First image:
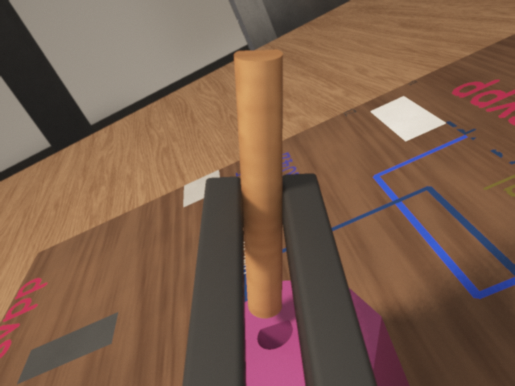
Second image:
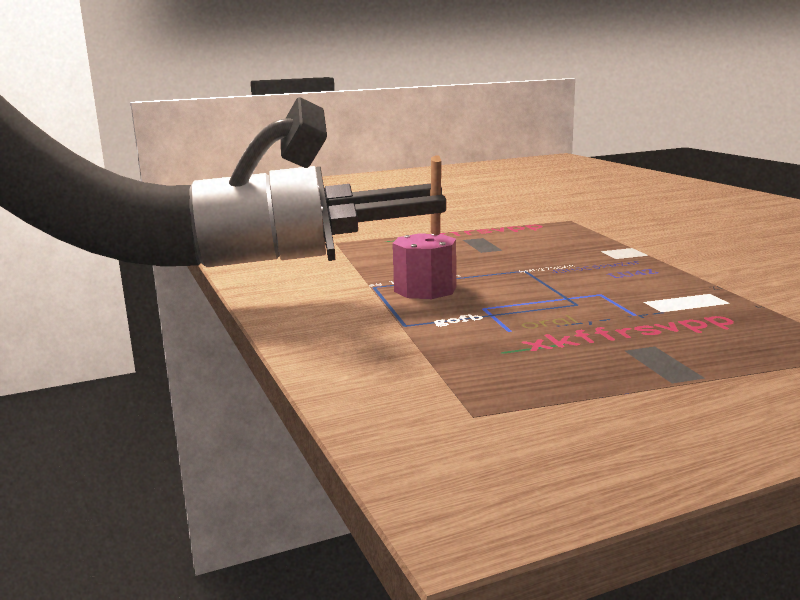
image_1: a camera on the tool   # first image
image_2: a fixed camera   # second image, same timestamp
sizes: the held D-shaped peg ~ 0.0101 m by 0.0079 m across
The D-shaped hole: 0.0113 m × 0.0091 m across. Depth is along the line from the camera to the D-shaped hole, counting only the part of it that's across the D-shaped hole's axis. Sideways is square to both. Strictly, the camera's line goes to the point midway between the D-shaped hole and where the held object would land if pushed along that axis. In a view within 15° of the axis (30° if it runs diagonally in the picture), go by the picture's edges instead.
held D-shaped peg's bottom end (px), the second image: (436, 231)
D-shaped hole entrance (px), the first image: (274, 333)
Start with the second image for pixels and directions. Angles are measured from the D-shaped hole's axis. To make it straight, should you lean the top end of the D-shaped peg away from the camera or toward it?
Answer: away
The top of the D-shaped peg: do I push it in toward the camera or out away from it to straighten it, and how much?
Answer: Out away from the camera, 22 degrees
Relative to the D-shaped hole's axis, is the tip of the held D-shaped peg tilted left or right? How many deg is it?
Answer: left, 1°
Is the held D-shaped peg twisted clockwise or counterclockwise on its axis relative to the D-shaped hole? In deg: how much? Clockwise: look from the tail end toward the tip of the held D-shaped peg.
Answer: 0°
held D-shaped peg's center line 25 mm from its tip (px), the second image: (436, 207)
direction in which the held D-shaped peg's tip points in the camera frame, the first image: [0.03, 0.84, 0.55]
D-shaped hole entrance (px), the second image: (431, 239)
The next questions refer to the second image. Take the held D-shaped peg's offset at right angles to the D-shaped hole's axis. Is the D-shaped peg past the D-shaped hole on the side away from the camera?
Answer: Yes
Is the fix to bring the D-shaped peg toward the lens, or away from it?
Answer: Toward the lens, 0.8 mm.
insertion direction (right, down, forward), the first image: [0.40, 0.79, 0.46]
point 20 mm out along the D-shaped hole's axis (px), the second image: (430, 217)
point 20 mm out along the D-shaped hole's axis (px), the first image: (246, 285)
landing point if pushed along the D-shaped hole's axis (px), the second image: (436, 239)
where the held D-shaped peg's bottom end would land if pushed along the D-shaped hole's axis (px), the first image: (274, 321)
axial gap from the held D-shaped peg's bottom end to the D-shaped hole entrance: 7.1 mm
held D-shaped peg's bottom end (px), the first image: (265, 305)
